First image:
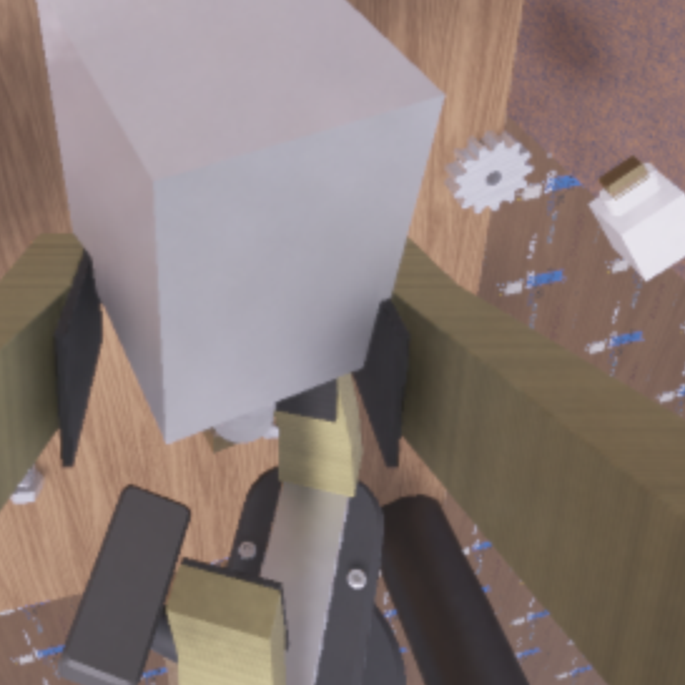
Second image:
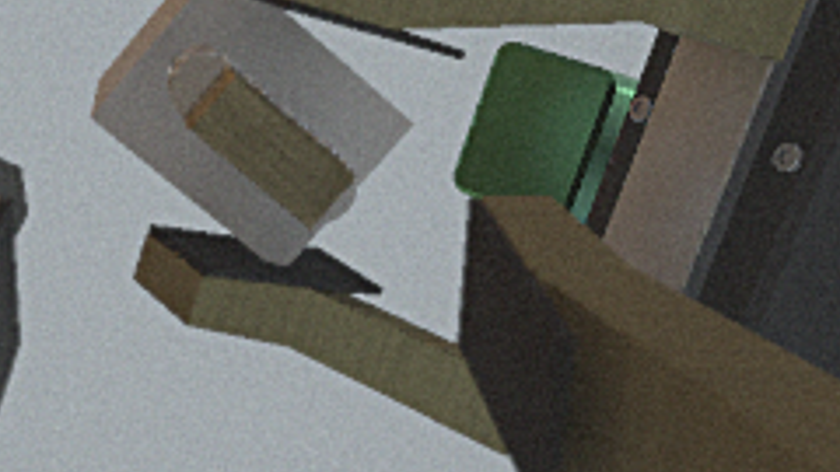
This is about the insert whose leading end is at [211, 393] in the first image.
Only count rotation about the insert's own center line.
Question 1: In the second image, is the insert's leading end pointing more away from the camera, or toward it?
Toward

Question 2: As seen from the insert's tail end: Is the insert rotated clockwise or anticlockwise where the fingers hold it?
Anticlockwise
